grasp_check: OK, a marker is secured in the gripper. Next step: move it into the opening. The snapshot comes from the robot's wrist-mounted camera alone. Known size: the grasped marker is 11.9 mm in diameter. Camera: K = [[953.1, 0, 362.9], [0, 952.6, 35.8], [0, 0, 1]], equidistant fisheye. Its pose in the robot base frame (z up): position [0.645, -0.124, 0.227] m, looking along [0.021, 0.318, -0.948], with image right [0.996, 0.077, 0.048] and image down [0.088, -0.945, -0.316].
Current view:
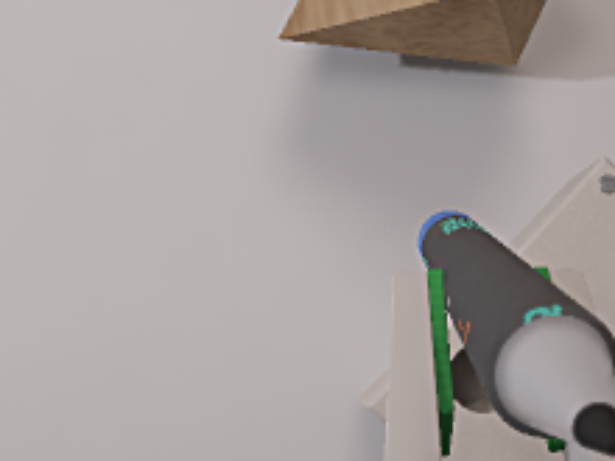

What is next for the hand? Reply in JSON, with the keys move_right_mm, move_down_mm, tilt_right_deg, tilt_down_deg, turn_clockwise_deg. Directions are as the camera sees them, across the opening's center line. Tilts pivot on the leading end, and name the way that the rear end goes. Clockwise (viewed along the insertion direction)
{"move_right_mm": 15.6, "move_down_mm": 28.0, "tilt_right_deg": 3, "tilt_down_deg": -13, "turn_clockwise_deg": 0}

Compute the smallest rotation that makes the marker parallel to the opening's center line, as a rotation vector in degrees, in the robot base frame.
[-13, 2, 0]

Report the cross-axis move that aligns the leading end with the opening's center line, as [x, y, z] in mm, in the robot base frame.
[17.7, -26.7, 0.0]

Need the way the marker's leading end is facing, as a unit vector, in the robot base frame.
[0.03, 0.22, -0.97]

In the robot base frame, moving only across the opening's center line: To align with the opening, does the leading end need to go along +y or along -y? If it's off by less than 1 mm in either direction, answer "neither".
-y

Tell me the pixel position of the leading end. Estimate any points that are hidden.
(449, 241)

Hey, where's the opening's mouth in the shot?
(484, 377)

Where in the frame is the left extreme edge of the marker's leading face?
(422, 241)

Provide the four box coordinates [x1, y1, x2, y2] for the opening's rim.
[447, 340, 520, 413]

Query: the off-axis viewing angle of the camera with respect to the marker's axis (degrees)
8 deg

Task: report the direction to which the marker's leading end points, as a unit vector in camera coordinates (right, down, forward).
[0.00, 0.10, 0.99]

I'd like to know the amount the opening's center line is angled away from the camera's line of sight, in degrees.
10 deg

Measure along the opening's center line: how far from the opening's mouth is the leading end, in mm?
Unclear when looking along the axis: probably 40 to 65 mm. A side view would help.

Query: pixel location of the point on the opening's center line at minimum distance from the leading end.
(533, 385)

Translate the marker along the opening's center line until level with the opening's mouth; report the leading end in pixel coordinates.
(419, 264)
